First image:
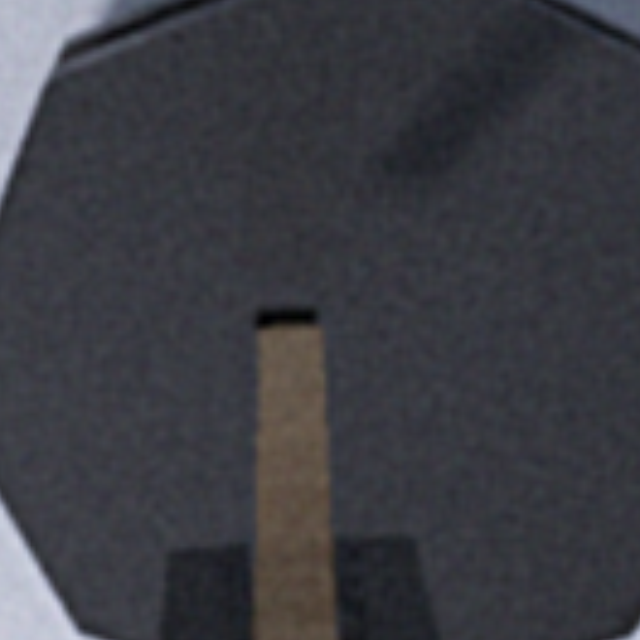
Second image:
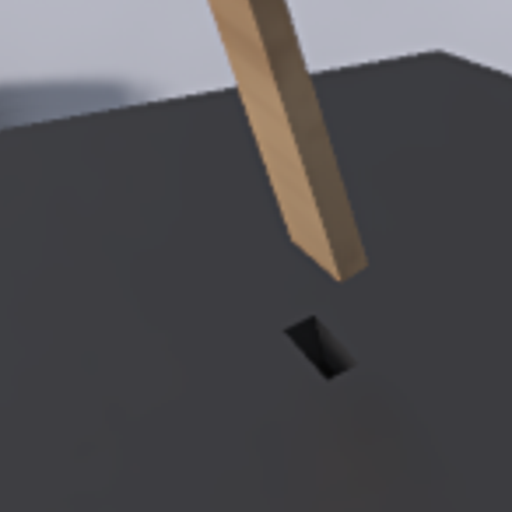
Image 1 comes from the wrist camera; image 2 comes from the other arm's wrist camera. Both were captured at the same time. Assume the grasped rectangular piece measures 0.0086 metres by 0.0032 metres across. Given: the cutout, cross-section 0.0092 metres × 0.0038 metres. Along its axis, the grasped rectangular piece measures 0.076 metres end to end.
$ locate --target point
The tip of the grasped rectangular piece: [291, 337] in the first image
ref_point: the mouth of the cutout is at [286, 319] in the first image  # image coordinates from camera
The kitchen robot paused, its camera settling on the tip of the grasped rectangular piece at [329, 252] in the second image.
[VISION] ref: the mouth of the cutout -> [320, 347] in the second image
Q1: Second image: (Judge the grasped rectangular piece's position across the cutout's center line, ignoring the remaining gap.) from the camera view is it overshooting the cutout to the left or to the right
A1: to the right

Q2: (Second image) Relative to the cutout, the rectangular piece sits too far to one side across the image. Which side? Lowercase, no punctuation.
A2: right

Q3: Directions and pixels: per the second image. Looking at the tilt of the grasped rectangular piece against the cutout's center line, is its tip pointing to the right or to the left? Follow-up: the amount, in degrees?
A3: Right, 4 degrees

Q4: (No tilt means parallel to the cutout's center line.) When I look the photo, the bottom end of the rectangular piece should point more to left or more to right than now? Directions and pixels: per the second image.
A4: left

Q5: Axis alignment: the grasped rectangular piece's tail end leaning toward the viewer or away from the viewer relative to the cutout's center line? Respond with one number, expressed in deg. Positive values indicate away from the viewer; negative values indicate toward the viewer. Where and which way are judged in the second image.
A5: -1
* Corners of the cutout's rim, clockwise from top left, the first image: [255, 307], [317, 308], [316, 331], [255, 330]
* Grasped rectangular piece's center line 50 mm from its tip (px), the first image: [294, 564]
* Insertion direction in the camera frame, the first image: [-0.01, -0.54, 0.84]
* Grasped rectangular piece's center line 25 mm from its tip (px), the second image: [263, 53]
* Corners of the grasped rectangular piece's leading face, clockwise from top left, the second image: [291, 239], [318, 222], [368, 265], [341, 283]
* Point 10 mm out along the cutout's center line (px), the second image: [304, 277]
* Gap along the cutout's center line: 12.0 mm
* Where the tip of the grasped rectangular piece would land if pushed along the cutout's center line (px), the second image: [348, 336]
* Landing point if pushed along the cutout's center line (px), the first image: [289, 301]
